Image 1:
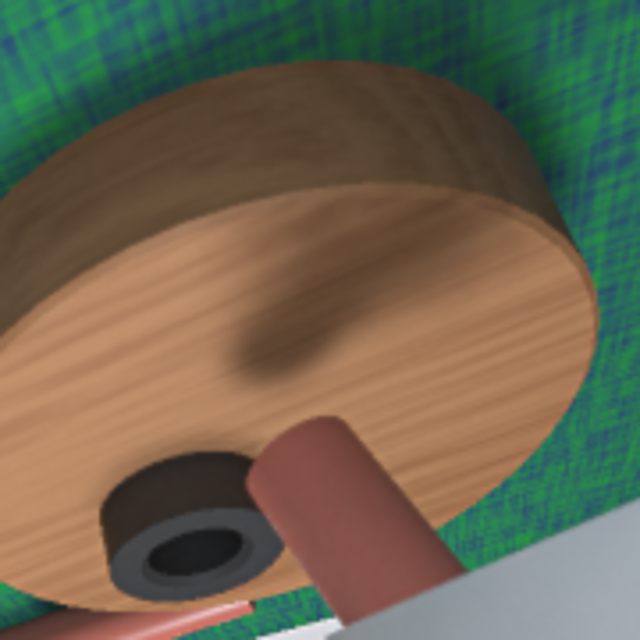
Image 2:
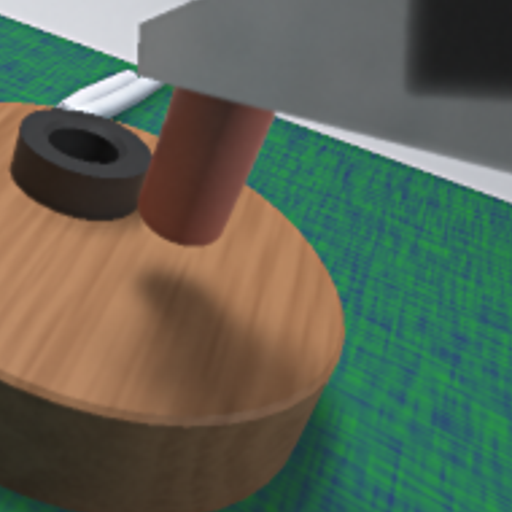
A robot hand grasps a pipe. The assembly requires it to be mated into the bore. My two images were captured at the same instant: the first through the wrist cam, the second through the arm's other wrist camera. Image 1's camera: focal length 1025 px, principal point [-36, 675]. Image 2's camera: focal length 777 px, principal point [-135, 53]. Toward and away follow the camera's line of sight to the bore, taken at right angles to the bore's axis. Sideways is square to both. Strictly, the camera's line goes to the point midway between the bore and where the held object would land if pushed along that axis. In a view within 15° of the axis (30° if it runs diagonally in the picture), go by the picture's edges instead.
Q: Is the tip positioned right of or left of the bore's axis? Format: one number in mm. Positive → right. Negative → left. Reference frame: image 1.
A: 17.1
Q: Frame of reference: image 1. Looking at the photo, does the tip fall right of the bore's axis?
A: Yes
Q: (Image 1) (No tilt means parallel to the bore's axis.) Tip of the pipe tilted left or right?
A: Left
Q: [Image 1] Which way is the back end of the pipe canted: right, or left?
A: It's canted right.
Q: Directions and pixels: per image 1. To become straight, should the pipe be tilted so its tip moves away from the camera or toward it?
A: It should be tilted so its tip moves toward the camera.
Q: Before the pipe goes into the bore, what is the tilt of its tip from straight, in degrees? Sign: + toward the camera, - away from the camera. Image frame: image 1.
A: -4.1°
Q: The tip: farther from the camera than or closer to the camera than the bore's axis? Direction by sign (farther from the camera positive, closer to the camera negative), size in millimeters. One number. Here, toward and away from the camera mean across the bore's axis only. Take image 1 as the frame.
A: -26.4
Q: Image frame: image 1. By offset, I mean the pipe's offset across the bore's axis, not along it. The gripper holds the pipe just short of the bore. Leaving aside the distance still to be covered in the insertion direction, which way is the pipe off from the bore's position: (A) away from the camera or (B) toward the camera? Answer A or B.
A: B
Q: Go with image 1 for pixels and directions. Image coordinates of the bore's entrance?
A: [196, 559]
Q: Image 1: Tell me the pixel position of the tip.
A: [298, 460]
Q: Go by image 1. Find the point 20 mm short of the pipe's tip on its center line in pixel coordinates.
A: [381, 570]
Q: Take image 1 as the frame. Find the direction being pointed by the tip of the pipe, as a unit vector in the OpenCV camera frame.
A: [-0.32, -0.78, 0.54]
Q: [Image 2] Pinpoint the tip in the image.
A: [180, 212]
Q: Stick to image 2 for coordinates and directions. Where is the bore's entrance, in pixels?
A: [85, 140]
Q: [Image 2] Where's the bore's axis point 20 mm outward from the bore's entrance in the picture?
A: [108, 56]
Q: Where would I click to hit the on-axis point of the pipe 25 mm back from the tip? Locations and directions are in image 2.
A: [220, 109]
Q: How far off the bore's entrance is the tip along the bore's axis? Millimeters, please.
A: 4.5 mm
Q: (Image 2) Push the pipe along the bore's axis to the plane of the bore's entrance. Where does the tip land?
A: [173, 233]
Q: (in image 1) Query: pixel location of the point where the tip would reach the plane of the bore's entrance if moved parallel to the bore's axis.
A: [290, 433]
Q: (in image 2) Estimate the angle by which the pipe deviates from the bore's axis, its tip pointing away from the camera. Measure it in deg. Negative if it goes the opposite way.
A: 16.2
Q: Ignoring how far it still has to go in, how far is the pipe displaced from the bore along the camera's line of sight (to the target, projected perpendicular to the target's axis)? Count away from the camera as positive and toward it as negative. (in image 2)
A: -23.7 mm
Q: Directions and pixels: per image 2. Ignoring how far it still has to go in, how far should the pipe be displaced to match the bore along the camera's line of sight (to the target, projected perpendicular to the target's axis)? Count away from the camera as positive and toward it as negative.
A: +23.7 mm
